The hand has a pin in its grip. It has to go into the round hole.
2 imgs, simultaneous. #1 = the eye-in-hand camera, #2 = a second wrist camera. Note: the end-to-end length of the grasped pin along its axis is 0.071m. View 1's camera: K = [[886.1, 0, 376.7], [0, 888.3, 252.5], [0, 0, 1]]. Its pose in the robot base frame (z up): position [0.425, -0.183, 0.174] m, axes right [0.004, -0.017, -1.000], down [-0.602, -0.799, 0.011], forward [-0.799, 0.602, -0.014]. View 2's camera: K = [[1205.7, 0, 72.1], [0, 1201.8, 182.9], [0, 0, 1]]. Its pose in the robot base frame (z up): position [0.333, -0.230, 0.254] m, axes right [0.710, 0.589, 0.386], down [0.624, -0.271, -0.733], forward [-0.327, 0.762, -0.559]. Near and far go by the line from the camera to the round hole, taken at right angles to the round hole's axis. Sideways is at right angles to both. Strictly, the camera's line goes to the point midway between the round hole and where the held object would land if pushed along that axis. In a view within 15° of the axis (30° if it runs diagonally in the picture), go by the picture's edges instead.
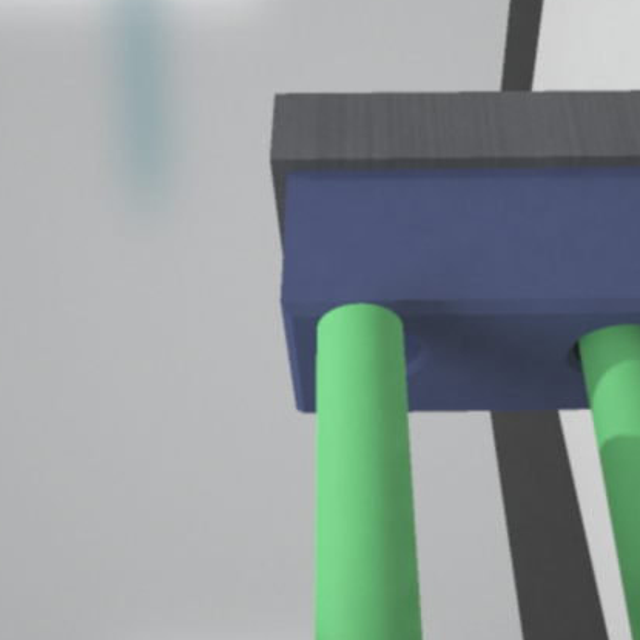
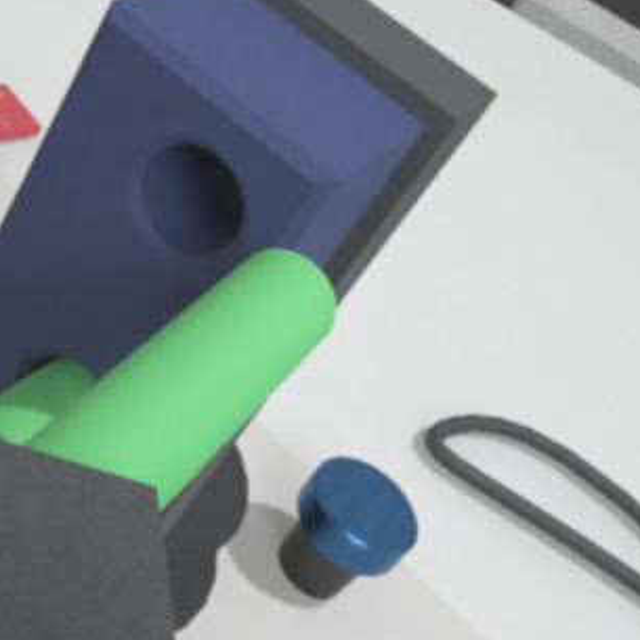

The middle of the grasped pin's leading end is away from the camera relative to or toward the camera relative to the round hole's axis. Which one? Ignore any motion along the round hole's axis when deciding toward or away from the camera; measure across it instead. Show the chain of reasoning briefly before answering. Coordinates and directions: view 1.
View 1: tip at (360, 329), round hole at (377, 355)
View 2: tip at (284, 299), round hole at (185, 203)
Let g be the gap along the axis, d the offset away from view 1's camera, and s the offset to the right in view 1
s ≈ -2.7 mm
In view 1 it looks -3.9 mm out along the axis: 0.86 g + 0.51 d + 0.01 s = -3.9
In view 2 it looks 15.4 mm across the axis (down is positive): -0.9 d + 0.43 s = 15.4
Solving: g = 6.4 mm, d = -18.4 mm
Final answer: Toward
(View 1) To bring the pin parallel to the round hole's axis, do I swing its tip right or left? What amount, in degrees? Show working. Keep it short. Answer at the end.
Tip at (360, 329)
30 mm back along its center line: (365, 522)
If it were straight, that would be at (361, 527)
The difference has a component of 4.1 px right
At about 7.8 px/mm, that's 4.1 / 7.8 = 0.5 mm
Its tail end leans asin(0.5 / 30) = 1° that way, so its tip points left
Final answer: Right, 1°
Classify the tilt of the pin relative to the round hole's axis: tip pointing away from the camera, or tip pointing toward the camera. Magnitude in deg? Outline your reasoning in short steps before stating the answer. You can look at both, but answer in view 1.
If it were straight, the pin would be seen about 58° from end-on
It's seen about 55° from end-on
Its tail end leans 58 - 55 = 3° toward the camera, so its tip points away from the camera
Final answer: Away, 3°
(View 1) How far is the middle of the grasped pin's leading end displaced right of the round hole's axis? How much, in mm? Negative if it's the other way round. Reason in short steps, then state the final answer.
Tip at (360, 329), round hole at (377, 355)
Gap along the axis ≈ 6.2 mm
Pushed straight in, it lands at (359, 295)
Its miss has a component of 16.5 px left
Scale that way ≈ 6.18 px/mm
Offset = 16.5 / 6.18 = 2.7 mm
Final answer: -2.7
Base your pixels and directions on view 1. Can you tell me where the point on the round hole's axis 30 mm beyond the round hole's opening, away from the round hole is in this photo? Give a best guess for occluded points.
(380, 530)
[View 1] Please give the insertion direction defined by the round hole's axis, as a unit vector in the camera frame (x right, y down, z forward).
[-0.02, -0.80, 0.60]
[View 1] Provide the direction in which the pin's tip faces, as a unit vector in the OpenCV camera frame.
[-0.03, -0.76, 0.64]
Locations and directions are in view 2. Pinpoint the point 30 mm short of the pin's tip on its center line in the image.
(155, 420)
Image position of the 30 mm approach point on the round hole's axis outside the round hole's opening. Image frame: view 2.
(41, 281)
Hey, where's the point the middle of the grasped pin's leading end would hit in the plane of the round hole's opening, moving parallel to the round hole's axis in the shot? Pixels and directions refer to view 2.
(308, 282)
